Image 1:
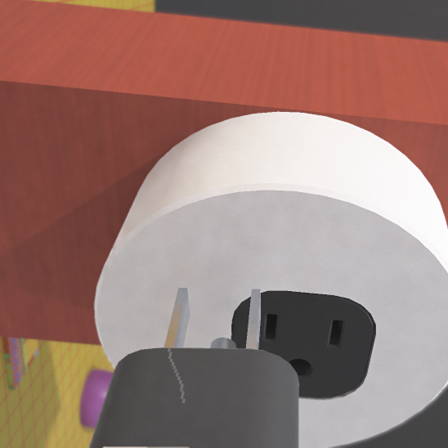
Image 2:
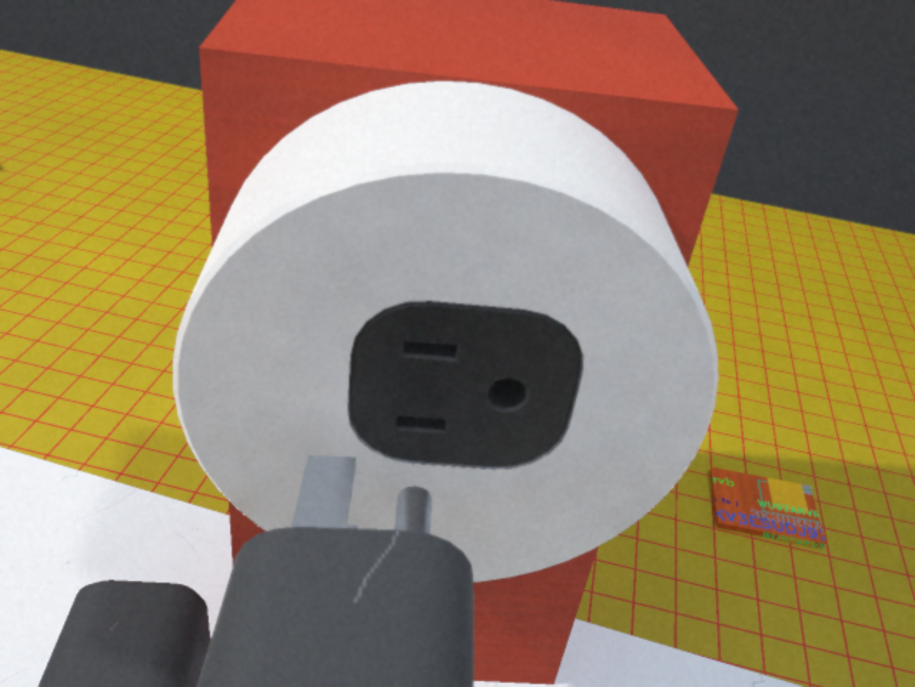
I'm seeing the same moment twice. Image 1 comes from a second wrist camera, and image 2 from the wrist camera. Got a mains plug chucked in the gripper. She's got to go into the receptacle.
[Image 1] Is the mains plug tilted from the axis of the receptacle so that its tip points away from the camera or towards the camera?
away
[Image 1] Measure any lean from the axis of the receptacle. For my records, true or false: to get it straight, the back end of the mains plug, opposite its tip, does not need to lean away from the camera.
False
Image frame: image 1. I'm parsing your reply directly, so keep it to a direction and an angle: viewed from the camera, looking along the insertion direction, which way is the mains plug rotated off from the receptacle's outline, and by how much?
counterclockwise 4°
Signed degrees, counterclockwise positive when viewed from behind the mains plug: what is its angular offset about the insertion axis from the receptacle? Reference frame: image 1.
+4
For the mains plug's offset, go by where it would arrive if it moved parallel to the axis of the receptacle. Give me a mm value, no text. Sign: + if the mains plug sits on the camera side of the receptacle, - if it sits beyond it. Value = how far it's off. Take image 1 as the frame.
11
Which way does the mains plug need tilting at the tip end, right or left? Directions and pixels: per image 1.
Right
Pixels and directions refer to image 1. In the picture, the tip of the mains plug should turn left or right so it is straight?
right
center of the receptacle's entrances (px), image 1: [301, 349]
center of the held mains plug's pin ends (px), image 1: [222, 321]
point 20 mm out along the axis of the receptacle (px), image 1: [296, 437]
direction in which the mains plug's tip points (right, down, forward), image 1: [0.00, -0.55, 0.84]
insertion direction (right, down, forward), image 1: [0.04, -0.57, 0.82]
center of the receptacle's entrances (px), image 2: [463, 392]
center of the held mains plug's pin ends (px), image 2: [372, 494]
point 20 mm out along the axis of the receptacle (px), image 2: [466, 505]
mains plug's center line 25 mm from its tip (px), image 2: [350, 653]
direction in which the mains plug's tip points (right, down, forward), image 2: [0.00, -0.55, 0.84]
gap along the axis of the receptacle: 5 mm
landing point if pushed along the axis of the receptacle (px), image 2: [374, 467]
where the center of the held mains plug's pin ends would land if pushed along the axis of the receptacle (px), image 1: [226, 301]
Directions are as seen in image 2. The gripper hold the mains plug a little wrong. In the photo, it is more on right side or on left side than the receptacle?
Left side
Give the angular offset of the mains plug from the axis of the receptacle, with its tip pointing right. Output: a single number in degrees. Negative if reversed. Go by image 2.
1
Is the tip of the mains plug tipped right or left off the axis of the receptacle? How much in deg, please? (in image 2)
right, 1°
